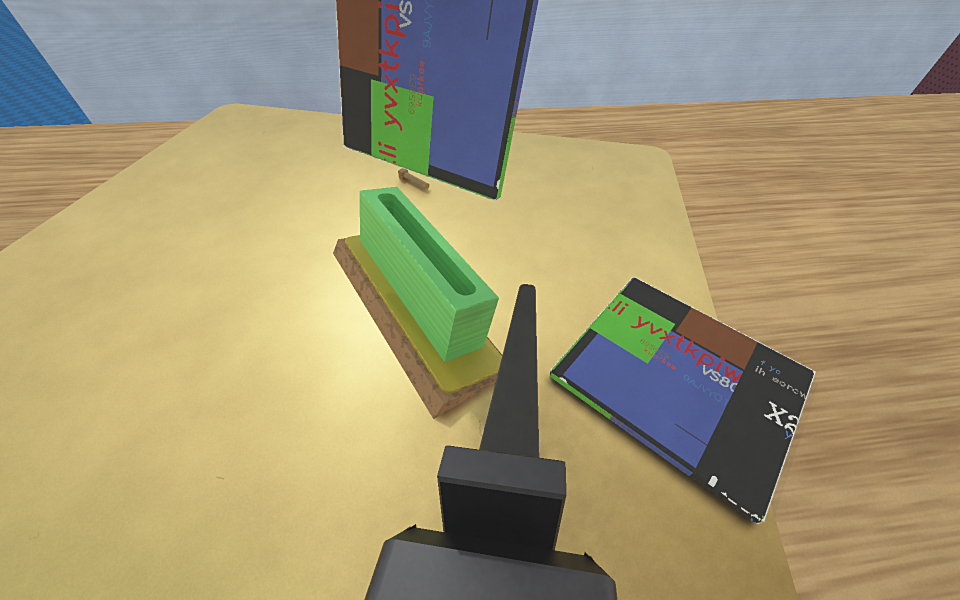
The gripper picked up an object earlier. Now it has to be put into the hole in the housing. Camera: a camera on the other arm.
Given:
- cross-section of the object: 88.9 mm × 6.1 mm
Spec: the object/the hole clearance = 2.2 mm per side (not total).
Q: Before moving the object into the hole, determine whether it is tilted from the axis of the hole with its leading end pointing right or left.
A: Right
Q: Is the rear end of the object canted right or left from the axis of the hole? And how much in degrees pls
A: Left, 2 degrees
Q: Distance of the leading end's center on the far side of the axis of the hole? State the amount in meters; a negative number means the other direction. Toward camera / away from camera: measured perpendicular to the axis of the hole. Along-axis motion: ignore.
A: +0.0091
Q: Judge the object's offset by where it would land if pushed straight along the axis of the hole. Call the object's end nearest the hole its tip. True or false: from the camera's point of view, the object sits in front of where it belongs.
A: False
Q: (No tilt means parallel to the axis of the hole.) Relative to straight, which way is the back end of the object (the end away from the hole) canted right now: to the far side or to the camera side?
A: Far side
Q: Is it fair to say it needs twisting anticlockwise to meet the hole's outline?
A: No
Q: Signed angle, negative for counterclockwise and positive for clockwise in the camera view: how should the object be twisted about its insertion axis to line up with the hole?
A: 26°
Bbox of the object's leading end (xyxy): [345, 146, 497, 200]
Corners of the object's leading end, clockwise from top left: [345, 147], [351, 146], [497, 198], [493, 200]
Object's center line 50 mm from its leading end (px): [423, 47]
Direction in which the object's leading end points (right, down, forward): [-0.15, 0.80, 0.58]
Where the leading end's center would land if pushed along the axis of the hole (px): [411, 226]
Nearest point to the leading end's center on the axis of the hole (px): [428, 181]
